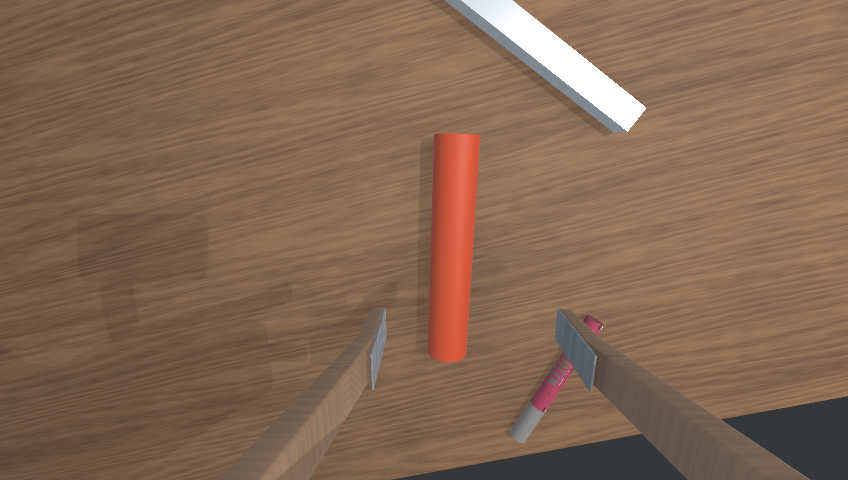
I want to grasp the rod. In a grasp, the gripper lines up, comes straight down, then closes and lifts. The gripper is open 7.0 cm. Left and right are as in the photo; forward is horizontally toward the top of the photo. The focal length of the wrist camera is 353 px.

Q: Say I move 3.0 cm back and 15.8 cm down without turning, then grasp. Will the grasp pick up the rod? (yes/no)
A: yes
